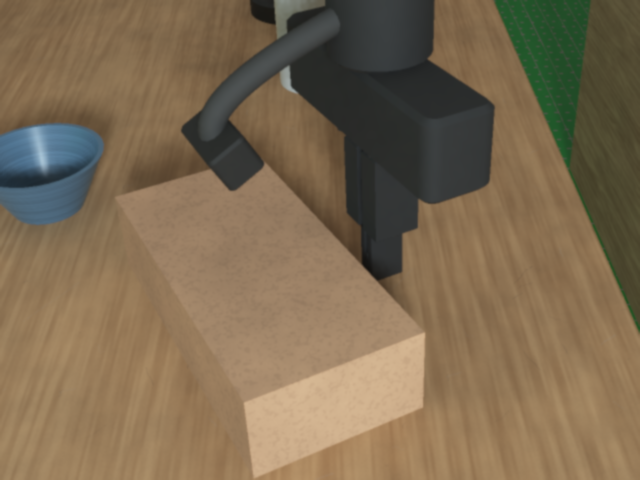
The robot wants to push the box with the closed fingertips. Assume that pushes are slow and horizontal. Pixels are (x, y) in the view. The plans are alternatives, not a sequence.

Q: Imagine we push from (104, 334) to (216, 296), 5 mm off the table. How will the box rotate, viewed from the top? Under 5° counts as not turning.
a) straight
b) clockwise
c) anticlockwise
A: b

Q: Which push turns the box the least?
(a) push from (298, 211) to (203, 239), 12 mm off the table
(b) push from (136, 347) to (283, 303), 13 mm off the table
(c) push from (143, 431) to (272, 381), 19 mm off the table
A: (b)

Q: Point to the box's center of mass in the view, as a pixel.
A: (256, 293)

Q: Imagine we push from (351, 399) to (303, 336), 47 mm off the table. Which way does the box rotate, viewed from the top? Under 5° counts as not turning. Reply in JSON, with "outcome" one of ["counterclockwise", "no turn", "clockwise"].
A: {"outcome": "no turn"}

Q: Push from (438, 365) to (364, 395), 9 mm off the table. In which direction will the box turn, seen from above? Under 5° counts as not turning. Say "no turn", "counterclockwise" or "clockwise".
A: clockwise

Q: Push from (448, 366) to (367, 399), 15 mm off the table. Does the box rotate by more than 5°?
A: Yes.

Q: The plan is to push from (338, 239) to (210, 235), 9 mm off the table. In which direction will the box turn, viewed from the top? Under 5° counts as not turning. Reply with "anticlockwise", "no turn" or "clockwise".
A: anticlockwise

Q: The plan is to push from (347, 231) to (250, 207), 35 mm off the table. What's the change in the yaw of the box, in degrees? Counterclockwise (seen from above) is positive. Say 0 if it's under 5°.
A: 14

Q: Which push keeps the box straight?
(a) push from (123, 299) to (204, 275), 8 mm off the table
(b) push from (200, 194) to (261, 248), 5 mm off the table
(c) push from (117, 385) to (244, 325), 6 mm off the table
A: (c)

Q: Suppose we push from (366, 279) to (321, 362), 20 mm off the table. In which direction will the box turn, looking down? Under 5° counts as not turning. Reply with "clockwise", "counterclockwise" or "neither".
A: clockwise
